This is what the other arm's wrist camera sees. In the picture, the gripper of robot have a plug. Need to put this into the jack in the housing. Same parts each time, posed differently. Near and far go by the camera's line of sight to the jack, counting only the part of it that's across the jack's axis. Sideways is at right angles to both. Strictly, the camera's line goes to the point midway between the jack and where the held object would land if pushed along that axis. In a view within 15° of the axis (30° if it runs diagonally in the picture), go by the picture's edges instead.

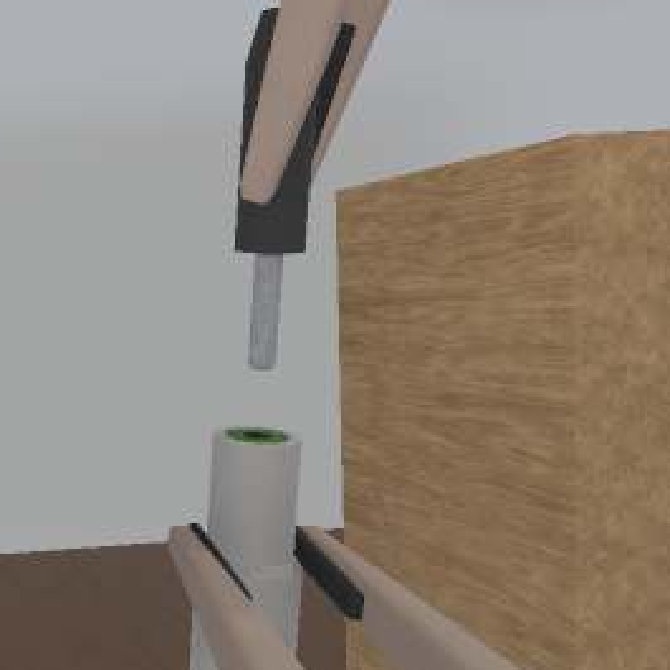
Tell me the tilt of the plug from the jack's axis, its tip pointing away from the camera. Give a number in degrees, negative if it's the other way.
0
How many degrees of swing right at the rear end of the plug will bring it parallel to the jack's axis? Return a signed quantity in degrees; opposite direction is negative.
0
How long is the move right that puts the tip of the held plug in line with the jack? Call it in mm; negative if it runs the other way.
0.0

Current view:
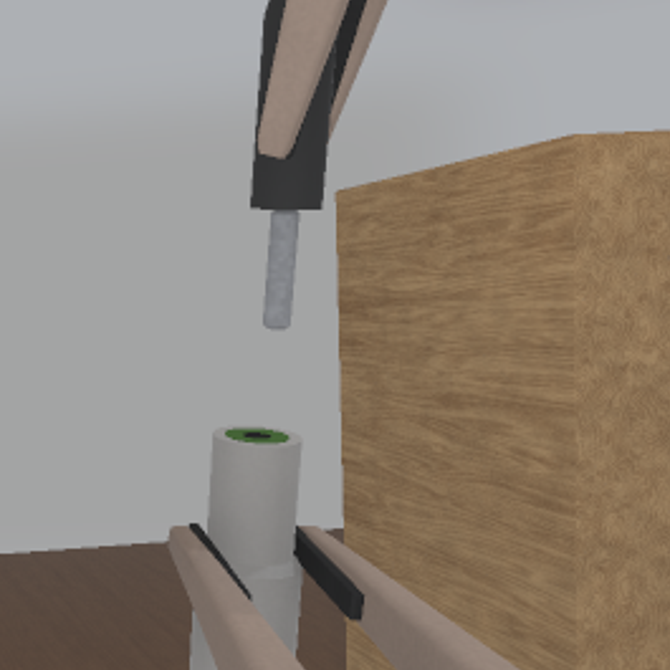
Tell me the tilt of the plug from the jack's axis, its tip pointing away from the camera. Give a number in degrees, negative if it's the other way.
-1
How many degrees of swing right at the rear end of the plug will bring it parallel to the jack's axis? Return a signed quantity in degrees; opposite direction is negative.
0
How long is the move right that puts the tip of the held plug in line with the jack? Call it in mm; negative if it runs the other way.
-1.7

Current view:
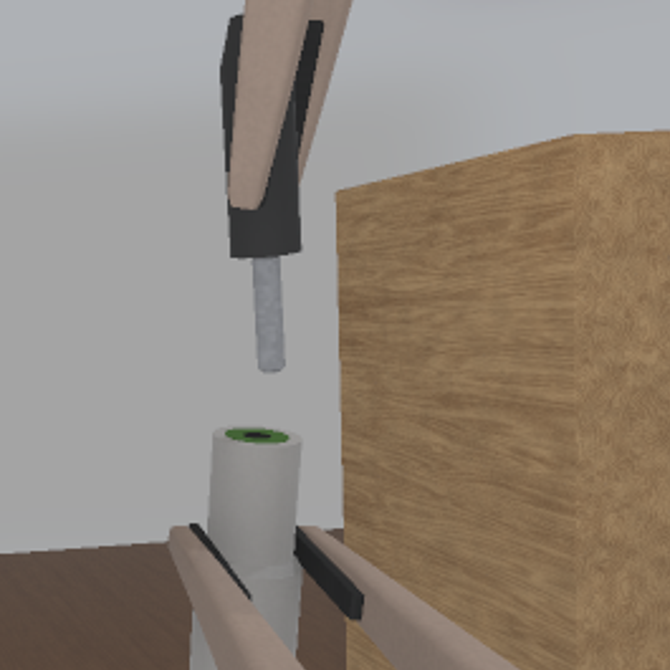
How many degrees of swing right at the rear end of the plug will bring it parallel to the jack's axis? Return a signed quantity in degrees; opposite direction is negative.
6
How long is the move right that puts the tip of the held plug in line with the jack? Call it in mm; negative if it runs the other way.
-1.5

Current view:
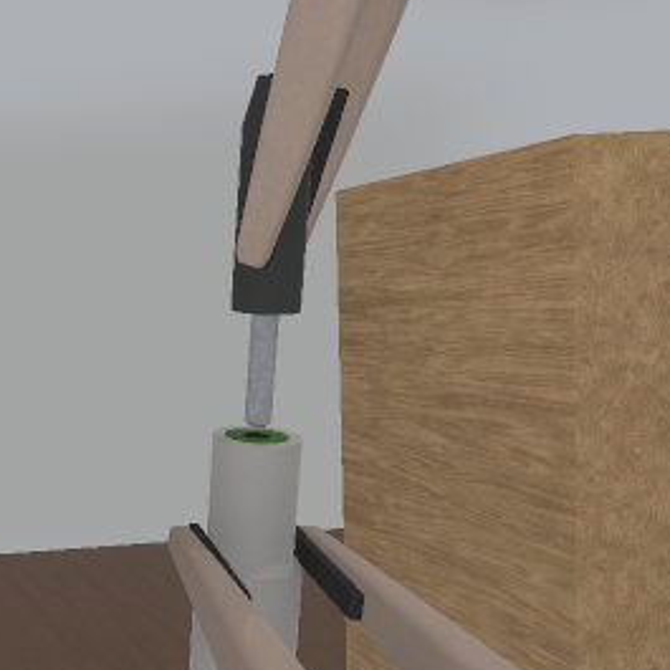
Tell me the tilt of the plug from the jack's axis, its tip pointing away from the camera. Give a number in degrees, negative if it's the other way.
0
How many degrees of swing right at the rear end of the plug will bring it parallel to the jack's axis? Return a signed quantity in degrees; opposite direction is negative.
0
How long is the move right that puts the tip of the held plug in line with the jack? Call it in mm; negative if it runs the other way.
0.0

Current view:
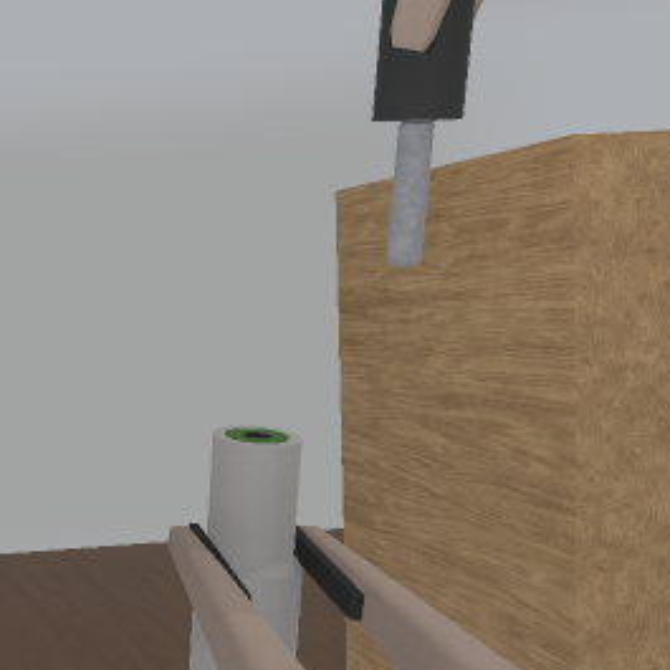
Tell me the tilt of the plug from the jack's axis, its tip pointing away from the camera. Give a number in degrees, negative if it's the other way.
0
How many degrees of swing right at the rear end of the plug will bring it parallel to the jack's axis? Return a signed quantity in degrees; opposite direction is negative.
0
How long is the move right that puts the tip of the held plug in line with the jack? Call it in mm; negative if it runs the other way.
-17.1

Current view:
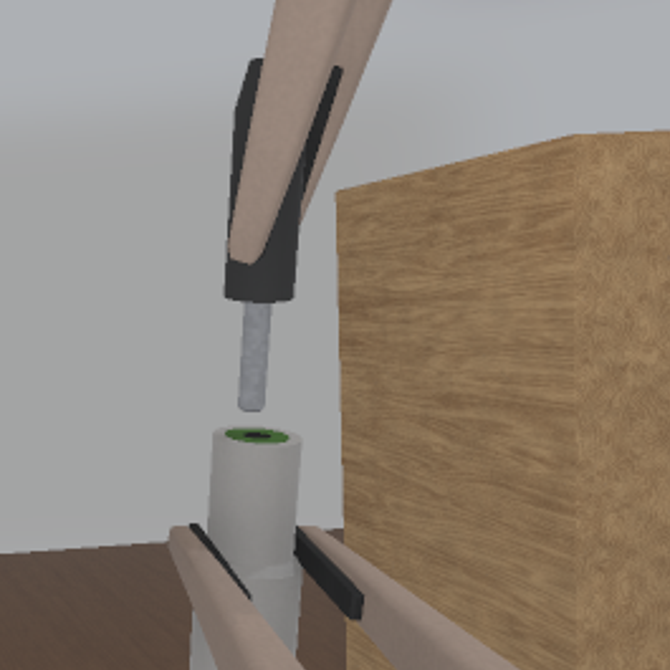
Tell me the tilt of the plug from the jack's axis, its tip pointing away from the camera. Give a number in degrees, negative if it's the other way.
4
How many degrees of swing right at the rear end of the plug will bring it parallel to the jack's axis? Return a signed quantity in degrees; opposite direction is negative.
0
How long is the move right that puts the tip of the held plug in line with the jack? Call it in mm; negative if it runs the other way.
1.1

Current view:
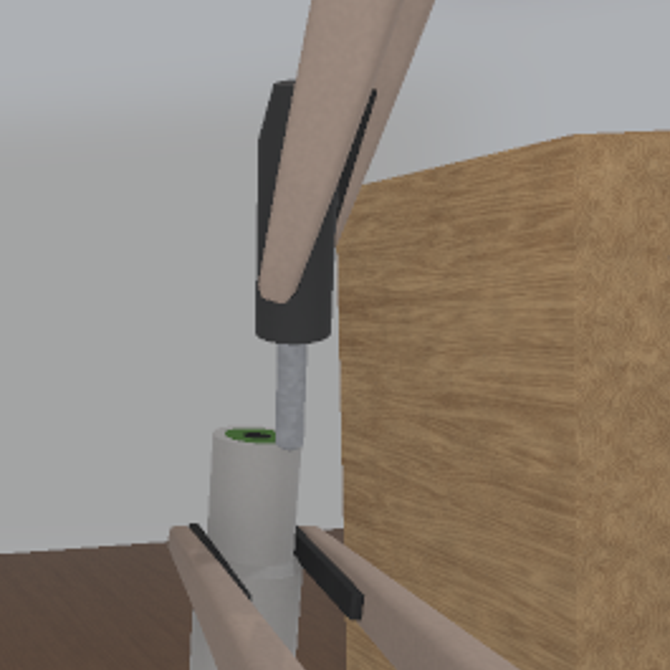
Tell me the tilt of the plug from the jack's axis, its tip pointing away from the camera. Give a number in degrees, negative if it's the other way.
11
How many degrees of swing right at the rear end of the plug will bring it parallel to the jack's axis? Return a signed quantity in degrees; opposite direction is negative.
2
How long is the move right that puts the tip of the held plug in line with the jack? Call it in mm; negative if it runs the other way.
-4.7

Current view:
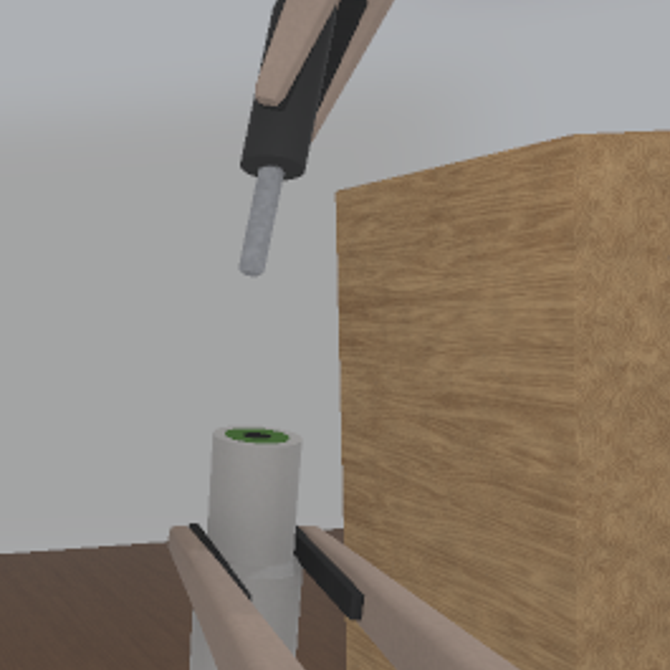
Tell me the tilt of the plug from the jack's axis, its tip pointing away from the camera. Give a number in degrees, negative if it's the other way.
-22
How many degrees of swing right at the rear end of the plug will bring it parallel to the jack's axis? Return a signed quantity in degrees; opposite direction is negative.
-7
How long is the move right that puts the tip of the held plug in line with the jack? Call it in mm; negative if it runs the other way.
2.6
